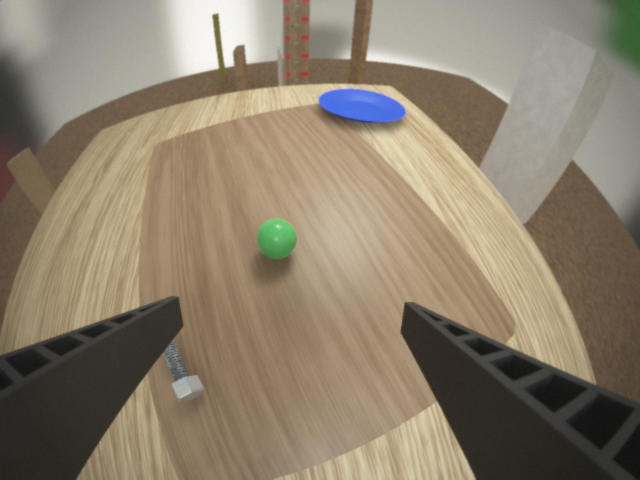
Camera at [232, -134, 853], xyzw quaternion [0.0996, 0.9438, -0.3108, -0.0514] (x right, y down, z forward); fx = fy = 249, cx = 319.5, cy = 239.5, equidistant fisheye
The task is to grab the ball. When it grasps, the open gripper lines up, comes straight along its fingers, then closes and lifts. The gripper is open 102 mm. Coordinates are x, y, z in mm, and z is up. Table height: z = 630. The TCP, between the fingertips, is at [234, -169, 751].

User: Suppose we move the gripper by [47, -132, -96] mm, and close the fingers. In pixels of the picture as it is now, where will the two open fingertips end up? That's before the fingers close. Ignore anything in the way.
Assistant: [189, 234] and [279, 235]

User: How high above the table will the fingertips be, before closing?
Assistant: 24 mm

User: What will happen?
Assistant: A finger hits the ball on the way in.

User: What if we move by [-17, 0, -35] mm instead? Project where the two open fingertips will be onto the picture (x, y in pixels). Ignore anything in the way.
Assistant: [233, 329] and [407, 329]

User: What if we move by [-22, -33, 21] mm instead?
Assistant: [210, 221] and [428, 225]

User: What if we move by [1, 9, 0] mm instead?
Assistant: [179, 329] and [407, 336]

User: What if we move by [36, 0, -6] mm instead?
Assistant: [130, 321] and [324, 340]

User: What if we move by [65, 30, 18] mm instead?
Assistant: [58, 360] and [258, 422]

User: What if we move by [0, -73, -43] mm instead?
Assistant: [211, 242] and [346, 244]

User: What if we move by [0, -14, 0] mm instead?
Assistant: [182, 285] and [392, 290]

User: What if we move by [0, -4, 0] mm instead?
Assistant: [181, 303] and [399, 309]
